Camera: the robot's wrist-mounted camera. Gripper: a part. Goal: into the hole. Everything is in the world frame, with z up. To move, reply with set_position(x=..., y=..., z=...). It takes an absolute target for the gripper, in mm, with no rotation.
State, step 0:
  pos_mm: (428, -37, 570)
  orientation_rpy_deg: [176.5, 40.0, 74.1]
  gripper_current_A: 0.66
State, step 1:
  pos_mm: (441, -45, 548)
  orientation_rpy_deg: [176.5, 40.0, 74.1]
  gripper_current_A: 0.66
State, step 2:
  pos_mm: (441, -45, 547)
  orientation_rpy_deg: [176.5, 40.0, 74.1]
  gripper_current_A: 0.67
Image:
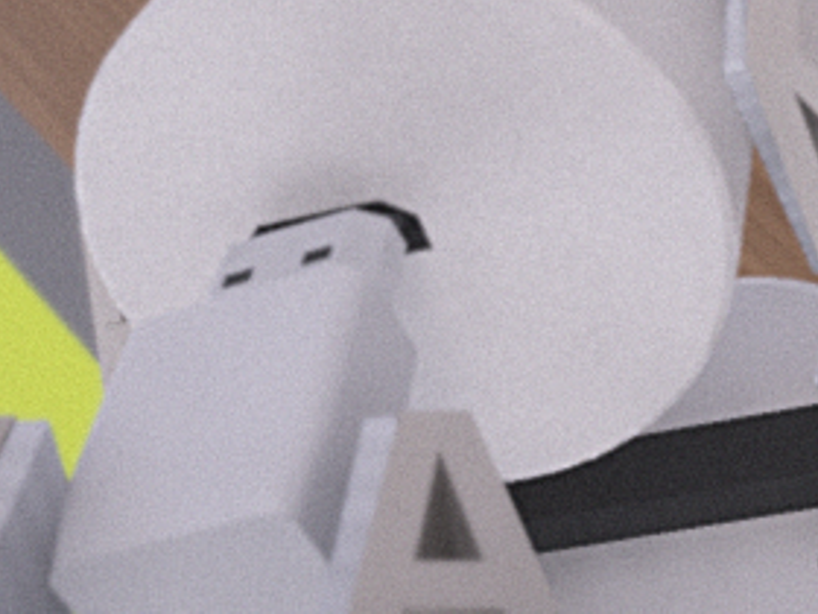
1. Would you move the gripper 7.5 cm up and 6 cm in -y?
set_position(x=441, y=-105, z=622)
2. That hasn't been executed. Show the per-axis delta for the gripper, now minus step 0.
(13, -8, -23)
